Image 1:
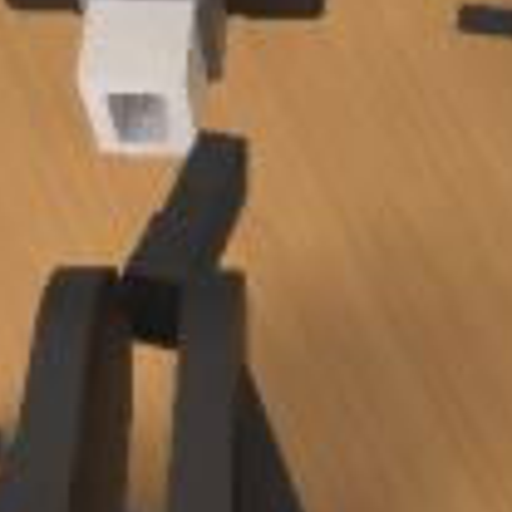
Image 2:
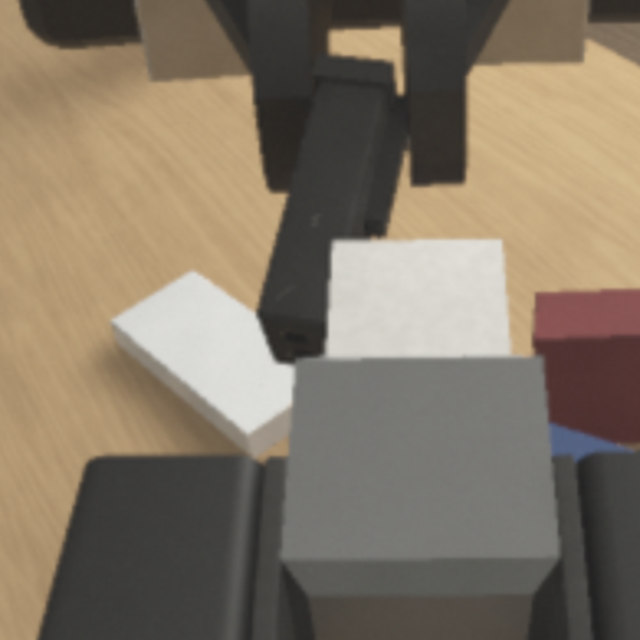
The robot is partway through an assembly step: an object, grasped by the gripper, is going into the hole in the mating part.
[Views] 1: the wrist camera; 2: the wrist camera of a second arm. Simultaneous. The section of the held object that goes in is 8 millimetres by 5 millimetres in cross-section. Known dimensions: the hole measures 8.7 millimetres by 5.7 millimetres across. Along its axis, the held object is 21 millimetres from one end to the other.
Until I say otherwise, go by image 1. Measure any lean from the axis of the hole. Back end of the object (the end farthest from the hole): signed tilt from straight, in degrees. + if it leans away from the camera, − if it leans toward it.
-16°

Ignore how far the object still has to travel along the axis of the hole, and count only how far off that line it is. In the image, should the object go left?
Yes

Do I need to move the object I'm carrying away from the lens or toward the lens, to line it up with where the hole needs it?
I need to move it toward the lens.

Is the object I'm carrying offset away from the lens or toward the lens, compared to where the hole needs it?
It's offset away from the lens.

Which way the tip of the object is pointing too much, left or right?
It points too much to the right.

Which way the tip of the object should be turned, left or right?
It should be turned to the left.

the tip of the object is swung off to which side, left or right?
right
